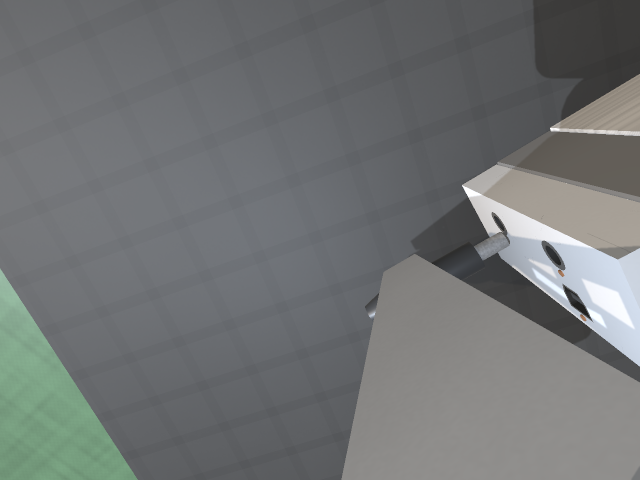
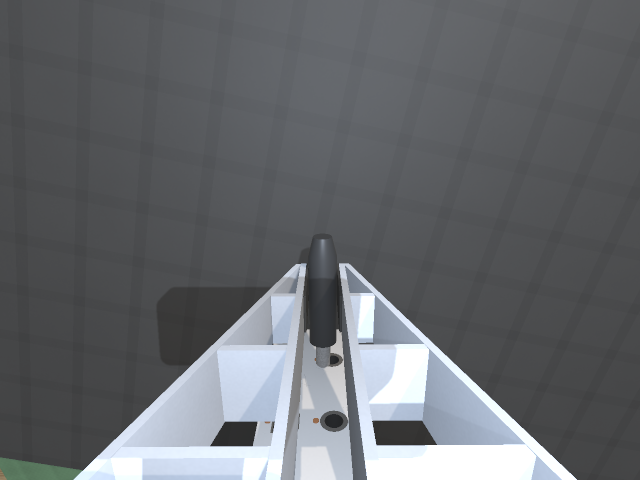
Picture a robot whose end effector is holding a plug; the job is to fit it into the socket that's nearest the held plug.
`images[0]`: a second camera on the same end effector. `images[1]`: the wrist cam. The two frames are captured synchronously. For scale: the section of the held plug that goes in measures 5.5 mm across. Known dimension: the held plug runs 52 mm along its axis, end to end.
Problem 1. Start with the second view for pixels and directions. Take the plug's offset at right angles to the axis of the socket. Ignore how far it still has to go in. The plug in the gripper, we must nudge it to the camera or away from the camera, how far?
Away from the camera, 5 mm.

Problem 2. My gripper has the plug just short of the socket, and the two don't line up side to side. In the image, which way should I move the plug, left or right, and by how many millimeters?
Right, 3 mm
